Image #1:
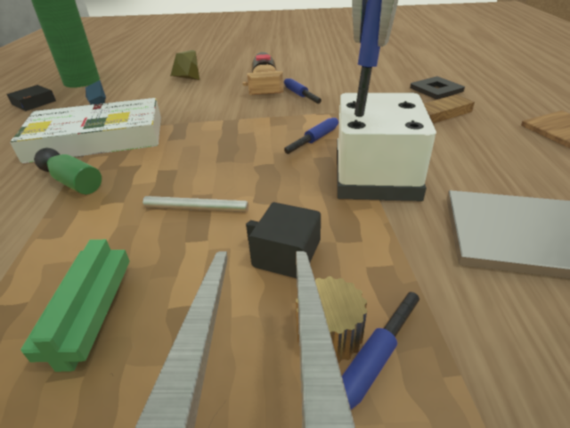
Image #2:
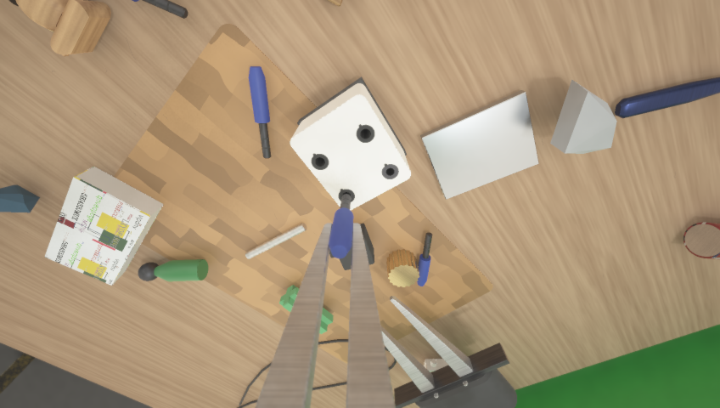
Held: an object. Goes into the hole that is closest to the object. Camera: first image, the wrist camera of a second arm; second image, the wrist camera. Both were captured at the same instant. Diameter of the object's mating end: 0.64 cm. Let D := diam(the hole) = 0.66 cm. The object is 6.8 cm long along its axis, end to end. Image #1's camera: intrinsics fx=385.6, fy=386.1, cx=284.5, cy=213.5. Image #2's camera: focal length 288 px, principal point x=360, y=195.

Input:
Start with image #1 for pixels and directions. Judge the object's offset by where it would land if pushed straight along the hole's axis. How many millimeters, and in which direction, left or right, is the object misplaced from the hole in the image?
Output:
1.0 mm, right
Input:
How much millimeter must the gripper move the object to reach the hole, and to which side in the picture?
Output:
1.0 mm to the left
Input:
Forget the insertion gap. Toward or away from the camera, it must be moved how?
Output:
Toward the camera
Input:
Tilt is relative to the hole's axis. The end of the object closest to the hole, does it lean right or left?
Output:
It leans left.
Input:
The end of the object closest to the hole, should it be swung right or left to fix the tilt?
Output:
It should be swung right.
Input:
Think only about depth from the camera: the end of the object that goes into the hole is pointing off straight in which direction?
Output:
Toward the camera
